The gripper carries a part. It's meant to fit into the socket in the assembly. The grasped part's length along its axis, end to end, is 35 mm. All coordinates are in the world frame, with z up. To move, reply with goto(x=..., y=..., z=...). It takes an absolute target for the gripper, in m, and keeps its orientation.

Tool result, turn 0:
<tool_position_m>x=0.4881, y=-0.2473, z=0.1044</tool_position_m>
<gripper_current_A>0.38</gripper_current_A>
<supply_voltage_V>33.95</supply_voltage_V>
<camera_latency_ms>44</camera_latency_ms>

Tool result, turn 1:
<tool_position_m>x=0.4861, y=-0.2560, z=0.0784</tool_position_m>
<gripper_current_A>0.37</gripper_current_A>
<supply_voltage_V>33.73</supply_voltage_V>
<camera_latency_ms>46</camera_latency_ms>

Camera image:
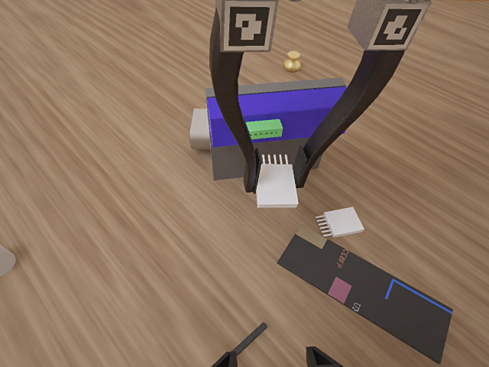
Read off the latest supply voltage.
33.73 V
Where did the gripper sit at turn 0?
x=0.4881, y=-0.2473, z=0.1044
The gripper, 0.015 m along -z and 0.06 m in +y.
goto(x=0.4861, y=-0.1960, z=0.0634)
